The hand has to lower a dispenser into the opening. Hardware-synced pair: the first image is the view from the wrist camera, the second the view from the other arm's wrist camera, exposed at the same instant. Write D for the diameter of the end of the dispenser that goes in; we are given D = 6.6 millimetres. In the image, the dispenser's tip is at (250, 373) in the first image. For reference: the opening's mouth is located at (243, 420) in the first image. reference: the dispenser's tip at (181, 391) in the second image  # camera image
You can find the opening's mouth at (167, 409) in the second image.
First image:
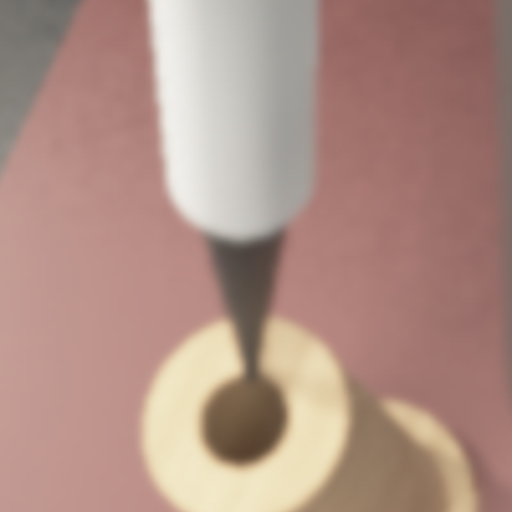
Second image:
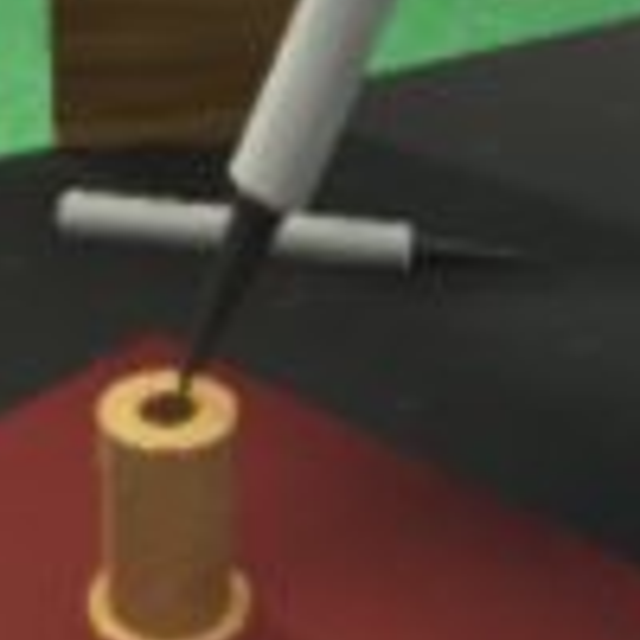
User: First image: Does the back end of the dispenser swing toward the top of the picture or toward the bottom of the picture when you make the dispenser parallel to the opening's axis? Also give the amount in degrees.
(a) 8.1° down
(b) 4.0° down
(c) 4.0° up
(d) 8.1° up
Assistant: a

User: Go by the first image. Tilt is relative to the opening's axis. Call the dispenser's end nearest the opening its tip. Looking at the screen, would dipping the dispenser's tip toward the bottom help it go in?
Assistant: No

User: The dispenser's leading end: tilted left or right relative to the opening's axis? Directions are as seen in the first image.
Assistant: left

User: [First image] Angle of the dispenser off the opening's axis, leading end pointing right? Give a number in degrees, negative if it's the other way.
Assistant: -18.8

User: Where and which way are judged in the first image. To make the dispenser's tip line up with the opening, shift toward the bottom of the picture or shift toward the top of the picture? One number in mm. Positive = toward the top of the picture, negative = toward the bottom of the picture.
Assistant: -3.3

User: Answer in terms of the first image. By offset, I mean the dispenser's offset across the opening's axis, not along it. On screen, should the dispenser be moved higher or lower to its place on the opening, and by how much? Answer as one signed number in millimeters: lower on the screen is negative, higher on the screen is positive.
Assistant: -3.3 mm
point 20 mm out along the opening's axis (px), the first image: (135, 333)
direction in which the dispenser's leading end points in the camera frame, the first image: [0.00, 0.30, 0.95]
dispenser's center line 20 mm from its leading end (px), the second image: (245, 243)
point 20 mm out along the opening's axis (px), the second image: (166, 253)
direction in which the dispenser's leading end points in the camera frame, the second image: [-0.35, 0.84, 0.41]
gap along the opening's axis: 0.4 mm
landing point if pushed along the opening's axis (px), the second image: (181, 394)
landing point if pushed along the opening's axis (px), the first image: (252, 375)

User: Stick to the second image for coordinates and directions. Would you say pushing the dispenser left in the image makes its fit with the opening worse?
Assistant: No

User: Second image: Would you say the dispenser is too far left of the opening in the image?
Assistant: No
